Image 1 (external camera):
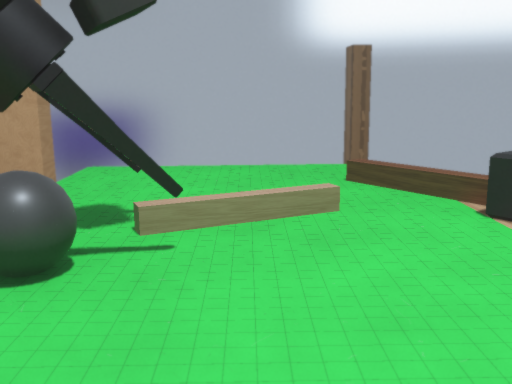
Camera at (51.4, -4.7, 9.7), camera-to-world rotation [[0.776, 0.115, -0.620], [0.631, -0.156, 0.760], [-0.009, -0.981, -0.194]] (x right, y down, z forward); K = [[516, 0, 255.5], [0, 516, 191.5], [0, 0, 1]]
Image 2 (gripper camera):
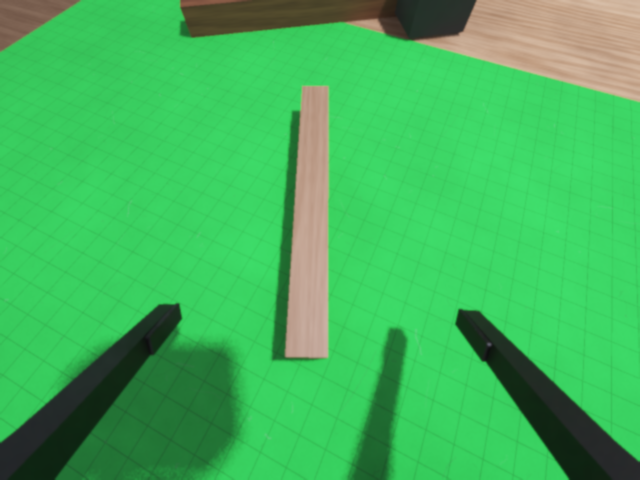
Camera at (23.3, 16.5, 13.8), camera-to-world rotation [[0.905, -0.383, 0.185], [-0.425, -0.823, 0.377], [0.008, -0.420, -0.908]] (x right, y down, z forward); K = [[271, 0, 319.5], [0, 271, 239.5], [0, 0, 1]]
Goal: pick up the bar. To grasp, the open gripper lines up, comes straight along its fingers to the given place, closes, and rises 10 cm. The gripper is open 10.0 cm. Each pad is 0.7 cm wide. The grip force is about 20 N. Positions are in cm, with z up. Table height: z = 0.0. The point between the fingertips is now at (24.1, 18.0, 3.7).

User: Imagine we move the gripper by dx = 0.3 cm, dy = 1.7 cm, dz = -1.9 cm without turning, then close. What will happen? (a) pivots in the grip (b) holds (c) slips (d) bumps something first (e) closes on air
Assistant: b

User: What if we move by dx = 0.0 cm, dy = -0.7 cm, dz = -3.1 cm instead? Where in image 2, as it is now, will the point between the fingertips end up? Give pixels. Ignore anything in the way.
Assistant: (325, 339)

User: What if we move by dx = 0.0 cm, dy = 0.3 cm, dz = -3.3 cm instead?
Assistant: (315, 319)

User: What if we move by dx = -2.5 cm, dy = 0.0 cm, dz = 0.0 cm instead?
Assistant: (252, 345)
